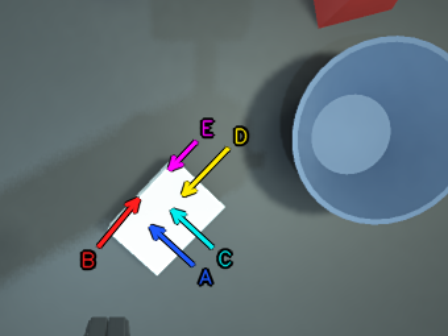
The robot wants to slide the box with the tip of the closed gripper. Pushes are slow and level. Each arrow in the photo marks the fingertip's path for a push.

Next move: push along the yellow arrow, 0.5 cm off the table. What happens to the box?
It slides along with almost no turn.
